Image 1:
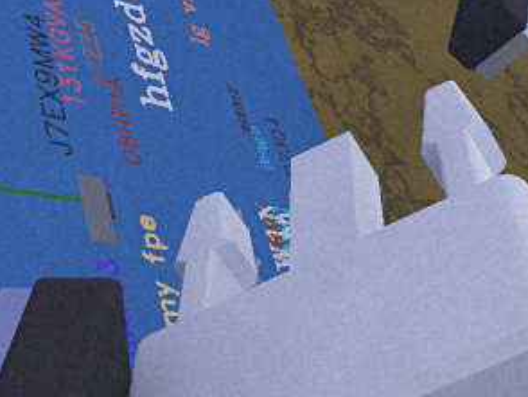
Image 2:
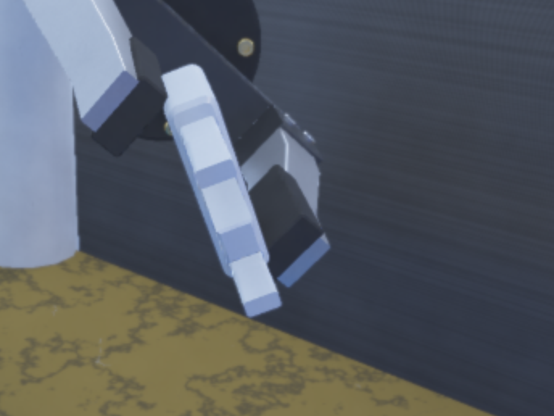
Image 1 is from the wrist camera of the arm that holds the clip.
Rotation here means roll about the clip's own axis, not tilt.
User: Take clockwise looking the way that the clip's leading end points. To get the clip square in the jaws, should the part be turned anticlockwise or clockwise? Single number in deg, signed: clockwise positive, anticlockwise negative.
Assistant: 28
